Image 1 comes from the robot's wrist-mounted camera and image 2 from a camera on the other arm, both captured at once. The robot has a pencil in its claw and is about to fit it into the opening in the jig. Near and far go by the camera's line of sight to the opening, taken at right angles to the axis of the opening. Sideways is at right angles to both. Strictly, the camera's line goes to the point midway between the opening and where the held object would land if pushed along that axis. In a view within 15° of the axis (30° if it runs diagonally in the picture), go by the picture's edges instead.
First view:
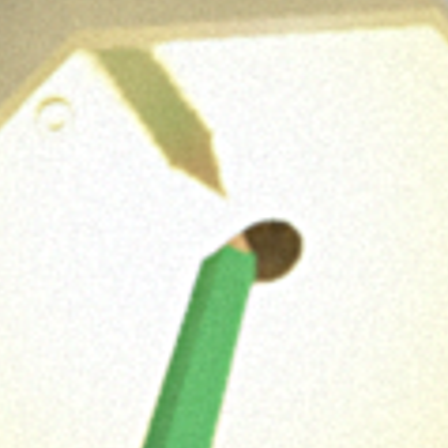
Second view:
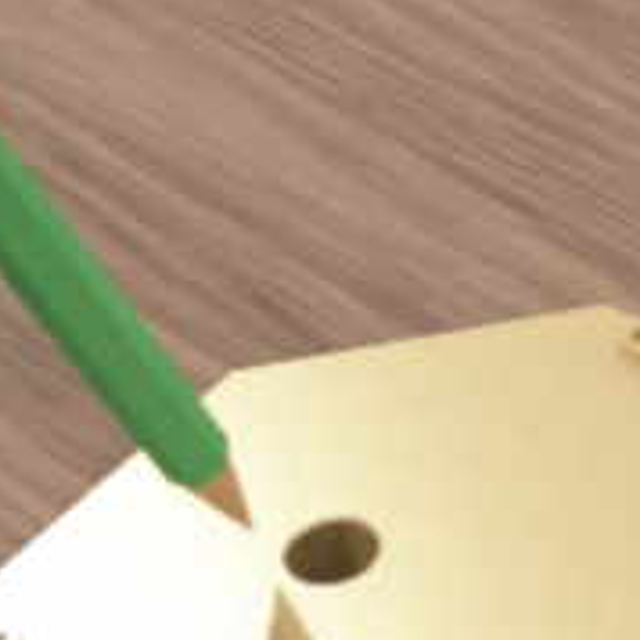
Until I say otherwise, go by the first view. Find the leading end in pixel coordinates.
(237, 232)
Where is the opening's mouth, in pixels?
(266, 252)
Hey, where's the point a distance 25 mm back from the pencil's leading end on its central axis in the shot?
(213, 319)
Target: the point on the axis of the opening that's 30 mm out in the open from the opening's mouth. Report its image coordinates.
(311, 378)
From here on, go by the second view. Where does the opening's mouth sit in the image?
(331, 550)
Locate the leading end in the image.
(253, 531)
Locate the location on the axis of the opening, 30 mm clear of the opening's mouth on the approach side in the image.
(267, 310)
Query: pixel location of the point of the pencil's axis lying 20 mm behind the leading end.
(156, 406)
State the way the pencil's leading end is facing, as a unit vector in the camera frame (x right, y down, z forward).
[0.32, 0.48, 0.81]
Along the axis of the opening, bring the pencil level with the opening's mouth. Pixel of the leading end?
(262, 561)
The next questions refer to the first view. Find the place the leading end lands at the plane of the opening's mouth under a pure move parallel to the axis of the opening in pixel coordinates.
(232, 217)
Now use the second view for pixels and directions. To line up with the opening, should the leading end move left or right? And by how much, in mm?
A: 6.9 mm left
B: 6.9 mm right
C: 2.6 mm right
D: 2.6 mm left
B
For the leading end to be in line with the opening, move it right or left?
right
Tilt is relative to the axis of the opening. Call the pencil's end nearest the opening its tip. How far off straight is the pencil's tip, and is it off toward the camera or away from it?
6°, away from the camera
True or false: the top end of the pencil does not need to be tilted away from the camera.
False
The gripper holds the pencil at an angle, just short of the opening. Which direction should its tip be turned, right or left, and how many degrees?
Left, 15 degrees
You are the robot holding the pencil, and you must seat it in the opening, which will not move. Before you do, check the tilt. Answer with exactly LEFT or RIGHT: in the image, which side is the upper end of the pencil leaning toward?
LEFT
